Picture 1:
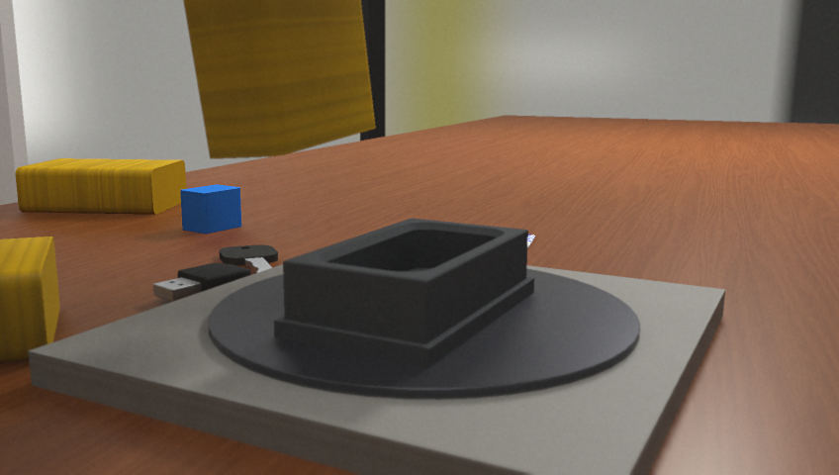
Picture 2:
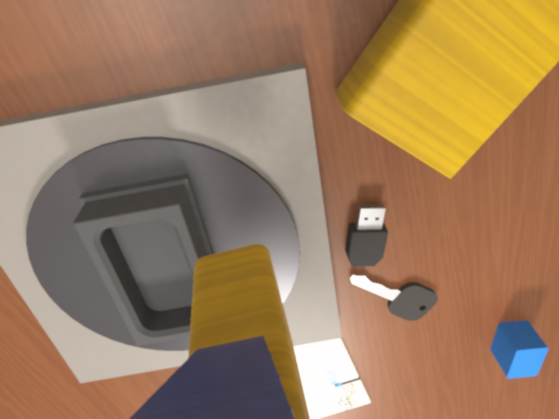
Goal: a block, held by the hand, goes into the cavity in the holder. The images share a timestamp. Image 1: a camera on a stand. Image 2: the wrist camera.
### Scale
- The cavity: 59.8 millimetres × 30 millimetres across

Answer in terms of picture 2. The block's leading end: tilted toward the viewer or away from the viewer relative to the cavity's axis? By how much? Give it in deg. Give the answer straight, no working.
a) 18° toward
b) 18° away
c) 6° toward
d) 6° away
d
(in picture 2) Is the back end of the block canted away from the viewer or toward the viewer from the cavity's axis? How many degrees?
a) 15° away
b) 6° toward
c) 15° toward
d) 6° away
b
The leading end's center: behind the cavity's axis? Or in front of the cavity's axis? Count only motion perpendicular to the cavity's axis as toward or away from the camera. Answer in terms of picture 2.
in front
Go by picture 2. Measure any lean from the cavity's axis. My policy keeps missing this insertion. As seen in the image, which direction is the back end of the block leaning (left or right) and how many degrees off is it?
Right, 3 degrees
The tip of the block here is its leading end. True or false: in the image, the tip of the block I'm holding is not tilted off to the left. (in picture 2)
False
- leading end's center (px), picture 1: (298, 141)
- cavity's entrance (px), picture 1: (417, 243)
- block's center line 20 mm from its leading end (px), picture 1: (289, 74)
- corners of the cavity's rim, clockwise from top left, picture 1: (314, 258), (418, 222), (504, 230), (415, 272)
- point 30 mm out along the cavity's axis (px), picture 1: (418, 137)
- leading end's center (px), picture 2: (248, 312)
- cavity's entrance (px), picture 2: (155, 283)
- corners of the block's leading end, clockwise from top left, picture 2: (191, 259), (266, 240), (296, 357), (232, 373)
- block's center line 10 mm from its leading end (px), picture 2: (250, 331)
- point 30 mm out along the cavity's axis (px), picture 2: (141, 338)
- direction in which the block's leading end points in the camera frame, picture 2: [-0.14, -0.45, 0.88]
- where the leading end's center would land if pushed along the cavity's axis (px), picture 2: (247, 265)
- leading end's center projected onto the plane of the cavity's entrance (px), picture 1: (300, 230)
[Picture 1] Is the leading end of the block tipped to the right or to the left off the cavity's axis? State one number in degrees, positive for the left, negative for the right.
-6
